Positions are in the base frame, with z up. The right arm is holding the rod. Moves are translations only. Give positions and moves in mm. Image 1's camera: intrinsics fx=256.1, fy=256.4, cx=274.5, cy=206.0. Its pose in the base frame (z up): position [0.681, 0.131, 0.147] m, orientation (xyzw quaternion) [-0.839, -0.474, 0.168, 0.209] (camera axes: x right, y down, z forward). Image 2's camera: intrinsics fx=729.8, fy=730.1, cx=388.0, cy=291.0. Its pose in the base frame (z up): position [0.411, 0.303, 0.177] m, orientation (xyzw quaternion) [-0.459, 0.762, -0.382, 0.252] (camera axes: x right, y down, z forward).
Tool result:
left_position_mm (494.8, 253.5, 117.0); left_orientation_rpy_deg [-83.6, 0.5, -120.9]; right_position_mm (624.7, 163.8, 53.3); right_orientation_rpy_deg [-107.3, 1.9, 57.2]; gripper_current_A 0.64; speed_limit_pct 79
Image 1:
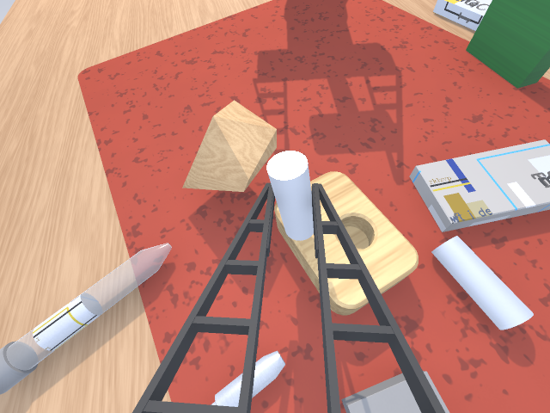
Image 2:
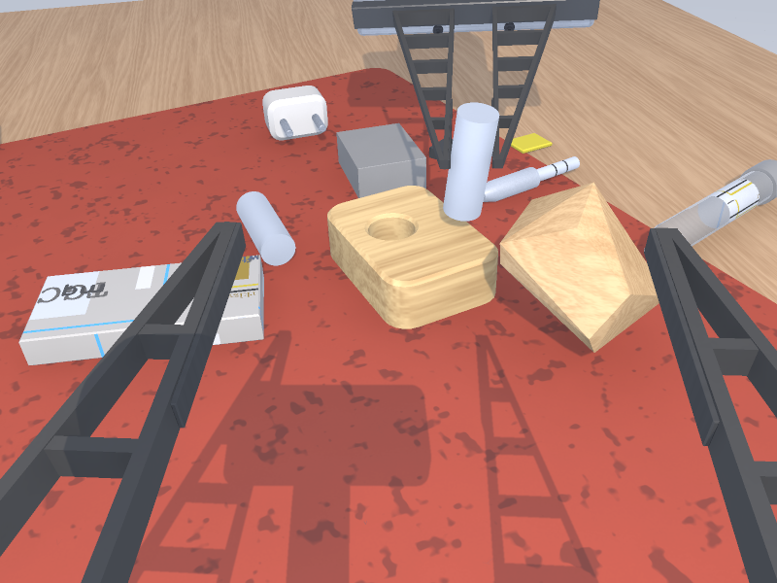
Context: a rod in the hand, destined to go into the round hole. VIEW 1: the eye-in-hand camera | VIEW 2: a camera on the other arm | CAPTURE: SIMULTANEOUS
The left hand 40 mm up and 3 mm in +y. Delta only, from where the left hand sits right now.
(0.0, 3.0, 40.0)
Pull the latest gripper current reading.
0.64 A
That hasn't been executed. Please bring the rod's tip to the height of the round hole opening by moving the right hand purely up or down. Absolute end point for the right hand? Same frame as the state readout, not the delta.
(624.7, 163.8, 45.6)
